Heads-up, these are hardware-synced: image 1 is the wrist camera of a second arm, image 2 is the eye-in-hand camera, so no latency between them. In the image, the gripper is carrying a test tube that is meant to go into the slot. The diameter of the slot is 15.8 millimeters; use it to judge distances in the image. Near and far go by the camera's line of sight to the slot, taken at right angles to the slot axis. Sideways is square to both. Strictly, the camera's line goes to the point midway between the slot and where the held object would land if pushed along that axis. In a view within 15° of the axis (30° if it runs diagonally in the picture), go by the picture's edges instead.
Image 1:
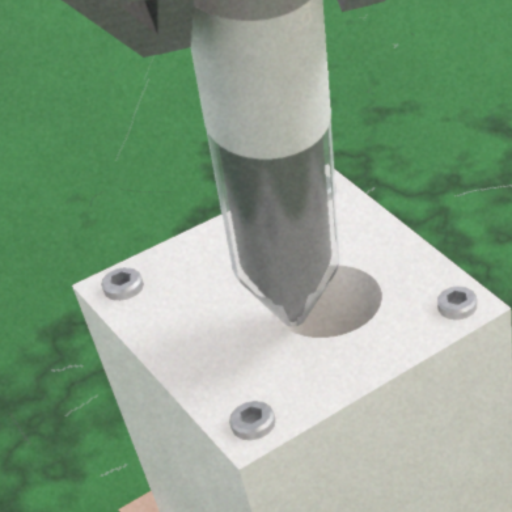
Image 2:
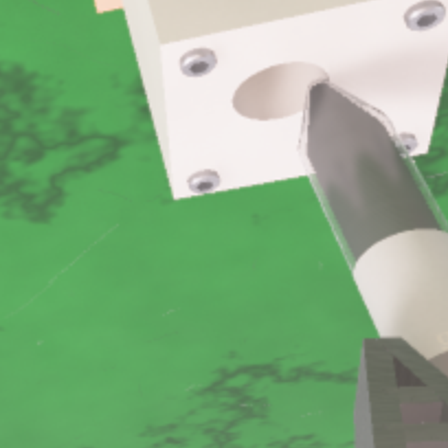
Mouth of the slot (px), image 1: (328, 300)
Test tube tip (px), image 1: (293, 316)
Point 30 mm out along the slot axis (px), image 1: (296, 127)
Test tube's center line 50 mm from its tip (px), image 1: (258, 38)
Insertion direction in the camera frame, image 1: [0.00, 0.70, 0.71]
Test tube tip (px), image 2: (318, 86)
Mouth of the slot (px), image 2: (280, 92)
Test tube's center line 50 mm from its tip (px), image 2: (438, 326)
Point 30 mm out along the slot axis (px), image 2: (334, 244)
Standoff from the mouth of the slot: 0.5 mm
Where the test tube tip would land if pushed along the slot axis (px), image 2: (317, 84)
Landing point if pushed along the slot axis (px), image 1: (293, 319)
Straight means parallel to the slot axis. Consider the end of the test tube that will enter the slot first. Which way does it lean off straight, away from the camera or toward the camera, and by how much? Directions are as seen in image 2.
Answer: Away from the camera, 9.9°
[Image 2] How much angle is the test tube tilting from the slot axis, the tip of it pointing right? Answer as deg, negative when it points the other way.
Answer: -3.8
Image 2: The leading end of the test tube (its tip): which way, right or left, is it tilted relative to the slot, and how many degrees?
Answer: Left, 3.8°
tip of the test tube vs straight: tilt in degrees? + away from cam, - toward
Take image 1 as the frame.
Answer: +10.0°
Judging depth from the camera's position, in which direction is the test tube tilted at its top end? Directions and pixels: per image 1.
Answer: Toward the camera's position
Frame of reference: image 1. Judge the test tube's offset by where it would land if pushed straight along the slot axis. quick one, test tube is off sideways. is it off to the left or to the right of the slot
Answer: to the left
